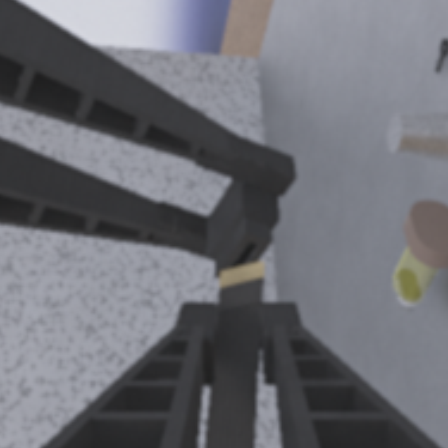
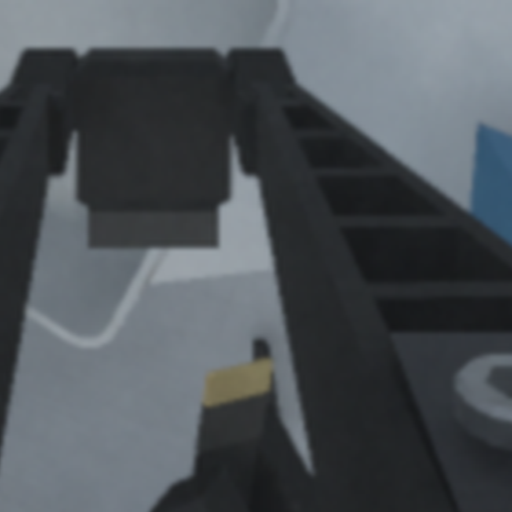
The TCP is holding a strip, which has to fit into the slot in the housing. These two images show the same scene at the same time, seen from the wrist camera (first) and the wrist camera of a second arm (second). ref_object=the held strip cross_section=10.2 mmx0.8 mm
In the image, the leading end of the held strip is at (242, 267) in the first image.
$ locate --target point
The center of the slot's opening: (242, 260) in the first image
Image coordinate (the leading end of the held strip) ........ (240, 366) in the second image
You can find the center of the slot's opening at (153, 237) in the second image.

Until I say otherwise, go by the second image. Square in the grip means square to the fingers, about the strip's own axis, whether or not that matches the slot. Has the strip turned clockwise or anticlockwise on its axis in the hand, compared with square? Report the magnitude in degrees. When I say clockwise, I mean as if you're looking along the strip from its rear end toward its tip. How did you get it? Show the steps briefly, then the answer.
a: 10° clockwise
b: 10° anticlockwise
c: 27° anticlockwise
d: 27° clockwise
Across its tip, its midline runs from (208, 373) to (271, 359)
Square in the fingers, that would run from (224, 382) to (256, 351)
So it's rolled about 27° anticlockwise
Answer: c

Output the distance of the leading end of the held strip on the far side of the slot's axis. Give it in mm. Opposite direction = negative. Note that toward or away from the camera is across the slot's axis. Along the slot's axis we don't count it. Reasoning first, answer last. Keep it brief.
The second image: tip at (240, 366), slot at (153, 237)
The first image: tip at (242, 267), slot at (242, 260)
Let g be the gap along the axis, d the offset away from the second image's camera, and s the offset to the right in the second image
s ≈ 10.9 mm
In the second image it looks 15.4 mm out along the axis: 0.93 g - 0.37 d + 0.01 s = 15.4
In the first image it looks -0.1 mm across the axis (right is positive): 0.9 d + 0.44 s = -0.1
Solving: g = 14.3 mm, d = -5.4 mm
Answer: -5.4

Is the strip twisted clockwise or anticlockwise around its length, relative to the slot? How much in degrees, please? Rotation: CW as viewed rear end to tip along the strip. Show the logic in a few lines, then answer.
Across its tip, its midline runs from (208, 373) to (271, 359)
Matched to the slot, that would run from (199, 360) to (281, 372)
So it's rolled about 36° clockwise
Answer: 36° clockwise

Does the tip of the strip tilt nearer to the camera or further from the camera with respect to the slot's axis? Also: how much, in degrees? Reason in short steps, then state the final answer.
Tip at (240, 366)
10 mm back along its center line: (228, 442)
If it were straight, that would be at (240, 443)
The difference has a component of 0.3 px nearer to the camera
At about 4.48 px/mm, that's 0.3 / 4.48 = 0.1 mm
Its rear end leans asin(0.1 / 10) = 1° that way, so its tip points further from the camera
Answer: 1° further

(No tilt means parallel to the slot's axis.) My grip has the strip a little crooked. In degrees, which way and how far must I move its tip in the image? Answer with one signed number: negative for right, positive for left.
9°

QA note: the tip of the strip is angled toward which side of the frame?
Right

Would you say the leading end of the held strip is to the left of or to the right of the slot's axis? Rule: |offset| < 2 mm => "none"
Right

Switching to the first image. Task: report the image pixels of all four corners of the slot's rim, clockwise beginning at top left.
(250, 242), (258, 246), (235, 276), (227, 273)

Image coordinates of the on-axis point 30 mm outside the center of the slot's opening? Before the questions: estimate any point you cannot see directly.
(244, 364)

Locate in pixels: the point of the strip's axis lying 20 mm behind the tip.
(236, 350)

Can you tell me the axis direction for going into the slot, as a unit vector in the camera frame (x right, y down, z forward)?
[0.01, -0.66, 0.75]

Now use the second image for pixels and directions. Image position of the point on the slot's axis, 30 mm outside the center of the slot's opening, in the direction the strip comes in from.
(154, 461)

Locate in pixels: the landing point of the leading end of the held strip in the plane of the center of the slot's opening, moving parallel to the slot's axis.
(240, 255)

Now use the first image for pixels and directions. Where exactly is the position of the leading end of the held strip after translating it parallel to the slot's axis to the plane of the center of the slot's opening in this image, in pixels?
(241, 222)
